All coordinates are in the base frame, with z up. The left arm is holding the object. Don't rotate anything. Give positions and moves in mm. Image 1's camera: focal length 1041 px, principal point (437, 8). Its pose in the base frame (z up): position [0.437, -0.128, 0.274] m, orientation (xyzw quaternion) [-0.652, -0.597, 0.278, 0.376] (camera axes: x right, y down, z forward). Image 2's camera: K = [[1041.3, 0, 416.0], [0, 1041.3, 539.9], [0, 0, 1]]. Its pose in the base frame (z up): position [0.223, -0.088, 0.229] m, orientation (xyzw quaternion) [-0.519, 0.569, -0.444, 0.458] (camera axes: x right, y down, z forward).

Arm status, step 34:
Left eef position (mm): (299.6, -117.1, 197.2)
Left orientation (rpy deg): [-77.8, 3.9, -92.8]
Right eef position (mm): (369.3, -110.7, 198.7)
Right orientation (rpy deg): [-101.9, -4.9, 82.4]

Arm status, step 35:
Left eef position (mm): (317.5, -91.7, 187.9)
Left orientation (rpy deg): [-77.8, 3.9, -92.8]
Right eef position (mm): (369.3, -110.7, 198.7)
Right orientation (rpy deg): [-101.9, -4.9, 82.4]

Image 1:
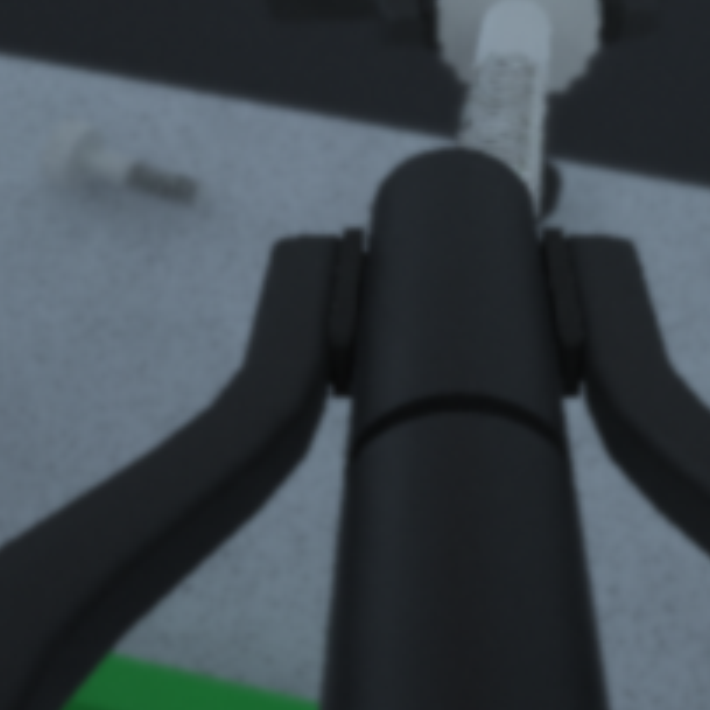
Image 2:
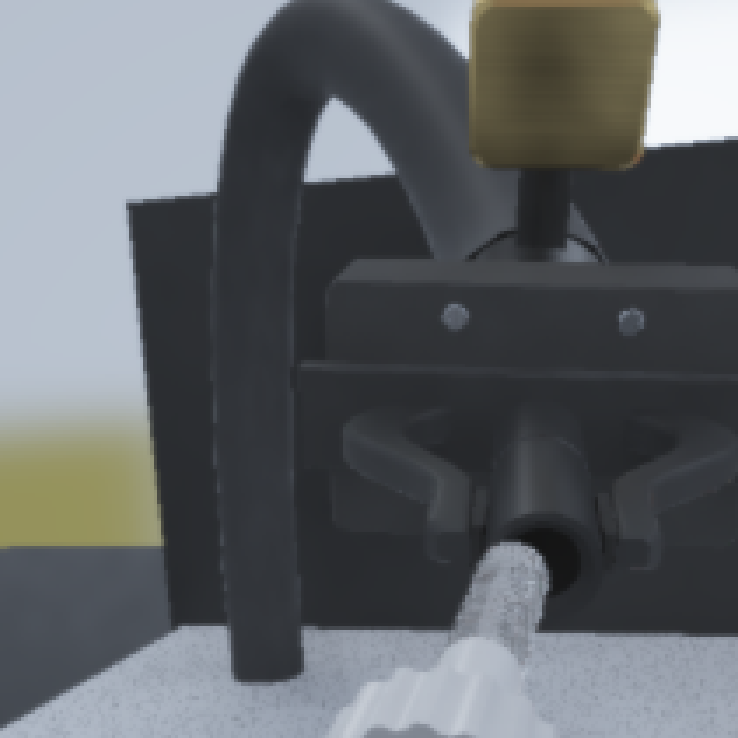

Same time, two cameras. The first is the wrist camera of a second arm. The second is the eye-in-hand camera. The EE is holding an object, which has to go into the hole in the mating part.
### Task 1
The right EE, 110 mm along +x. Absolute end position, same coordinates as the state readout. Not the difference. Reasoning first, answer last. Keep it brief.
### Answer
Now at (369.3, -110.7, 198.7)
Move by (110.0, 0.0, 0.0)
x: 369.3 + 110.0 = 479.3
y: -110.7 + 0.0 = -110.7
z: 198.7 + 0.0 = 198.7
Answer: (479.3, -110.7, 198.7)
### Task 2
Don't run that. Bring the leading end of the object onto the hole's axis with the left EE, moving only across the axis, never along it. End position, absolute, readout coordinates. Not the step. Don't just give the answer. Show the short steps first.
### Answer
Now at (317.5, -91.7, 187.9)
Move by (-0.5, -4.1, -0.3)
x: 317.5 - 0.5 = 317.0
y: -91.7 - 4.1 = -95.8
z: 187.9 - 0.3 = 187.6
Answer: (317.0, -95.8, 187.6)
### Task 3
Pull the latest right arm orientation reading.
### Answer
[-101.9, -4.9, 82.4]
